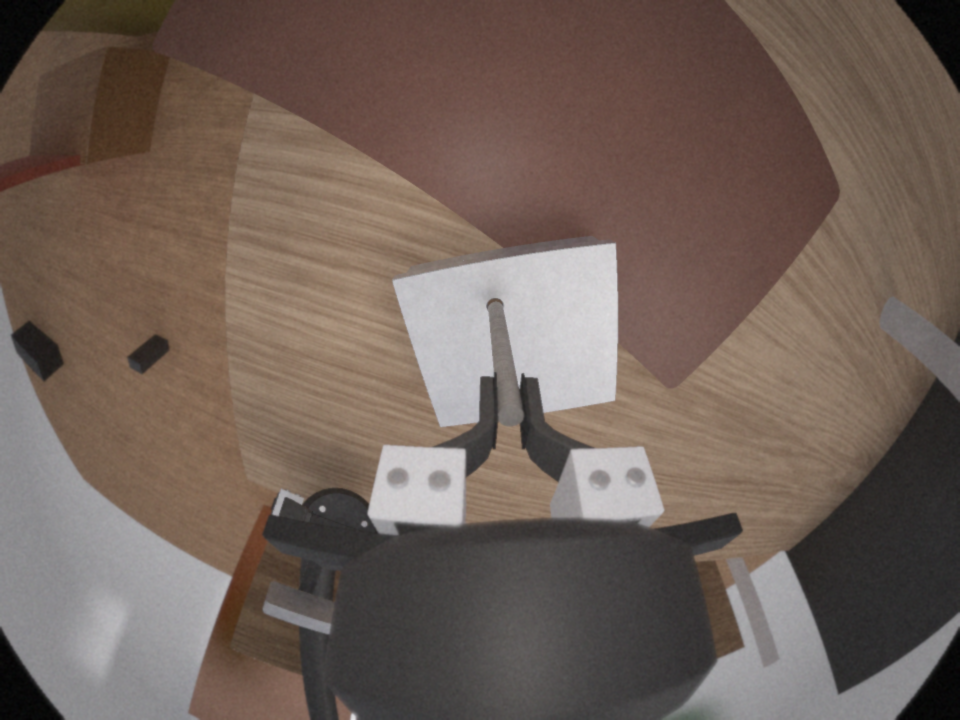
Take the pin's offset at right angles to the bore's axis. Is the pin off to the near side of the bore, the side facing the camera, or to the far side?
near
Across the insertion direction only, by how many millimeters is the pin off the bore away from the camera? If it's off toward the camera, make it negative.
-1.7 mm
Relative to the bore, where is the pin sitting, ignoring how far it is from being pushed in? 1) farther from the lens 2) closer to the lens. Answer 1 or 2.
2
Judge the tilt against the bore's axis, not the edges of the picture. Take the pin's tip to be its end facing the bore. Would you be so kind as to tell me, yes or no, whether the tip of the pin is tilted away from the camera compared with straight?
Yes
